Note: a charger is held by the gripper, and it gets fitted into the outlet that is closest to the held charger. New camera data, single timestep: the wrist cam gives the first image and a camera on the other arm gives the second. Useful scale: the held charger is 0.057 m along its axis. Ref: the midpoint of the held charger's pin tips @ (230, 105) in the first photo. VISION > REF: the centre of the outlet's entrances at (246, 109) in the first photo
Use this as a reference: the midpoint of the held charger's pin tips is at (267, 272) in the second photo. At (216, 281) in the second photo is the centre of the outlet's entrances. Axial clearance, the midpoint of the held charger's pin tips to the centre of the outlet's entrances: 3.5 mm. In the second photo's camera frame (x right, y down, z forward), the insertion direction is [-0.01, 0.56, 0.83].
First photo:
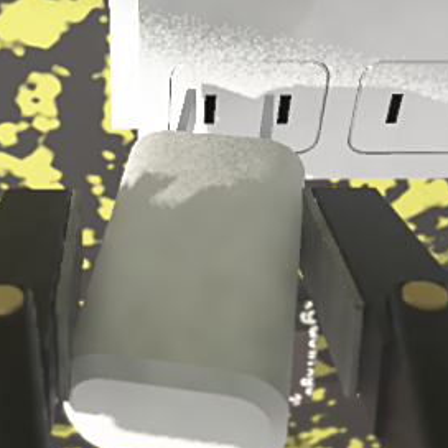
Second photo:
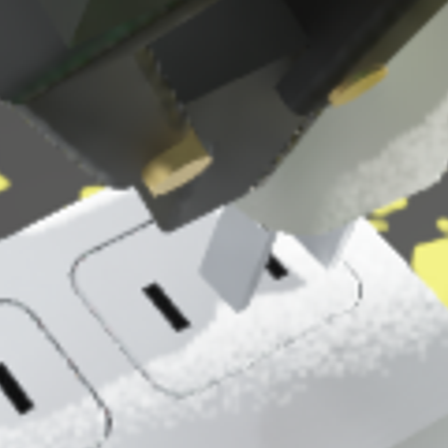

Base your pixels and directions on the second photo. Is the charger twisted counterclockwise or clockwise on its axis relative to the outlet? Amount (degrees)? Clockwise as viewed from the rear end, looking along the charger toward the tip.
4° counterclockwise
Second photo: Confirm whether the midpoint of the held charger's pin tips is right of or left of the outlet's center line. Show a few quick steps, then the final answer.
Tip at (267, 272), outlet at (216, 281)
Gap along the axis ≈ 3.5 mm
Pushed straight in, it lands at (263, 292)
Its miss has a component of 49.1 px right
Scale that way ≈ 9.51 px/mm
Offset = 49.1 / 9.51 = 5.2 mm
Answer: Right
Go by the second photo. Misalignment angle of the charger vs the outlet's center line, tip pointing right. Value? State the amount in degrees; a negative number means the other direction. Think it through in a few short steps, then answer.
Tip at (267, 272)
20 mm back along its center line: (326, 131)
If it were straight, that would be at (287, 141)
The difference has a component of 37.3 px right
At about 10.68 px/mm, that's 37.3 / 10.68 = 3.5 mm
Its rear end leans asin(3.5 / 20) = 10° that way, so its tip points left
Answer: -10
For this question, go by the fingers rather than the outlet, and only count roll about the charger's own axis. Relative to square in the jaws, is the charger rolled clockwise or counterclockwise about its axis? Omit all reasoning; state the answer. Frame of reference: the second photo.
Counterclockwise
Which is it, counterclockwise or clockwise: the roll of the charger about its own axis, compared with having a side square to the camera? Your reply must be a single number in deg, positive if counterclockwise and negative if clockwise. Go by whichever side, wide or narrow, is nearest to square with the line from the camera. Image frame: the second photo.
-33
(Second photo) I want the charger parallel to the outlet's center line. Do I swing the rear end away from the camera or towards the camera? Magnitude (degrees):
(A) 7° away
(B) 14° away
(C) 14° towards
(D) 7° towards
D
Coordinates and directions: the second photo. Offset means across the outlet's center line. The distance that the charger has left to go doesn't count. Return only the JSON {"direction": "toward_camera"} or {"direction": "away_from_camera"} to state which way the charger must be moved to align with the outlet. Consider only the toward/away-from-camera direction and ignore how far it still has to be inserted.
{"direction": "away_from_camera"}
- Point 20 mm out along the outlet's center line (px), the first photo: (260, 196)
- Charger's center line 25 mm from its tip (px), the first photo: (209, 214)
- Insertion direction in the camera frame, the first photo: [-0.03, -0.61, 0.79]
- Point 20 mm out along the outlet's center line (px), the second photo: (230, 154)
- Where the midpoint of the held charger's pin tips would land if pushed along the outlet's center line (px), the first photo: (228, 91)
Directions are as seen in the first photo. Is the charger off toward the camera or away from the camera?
toward the camera
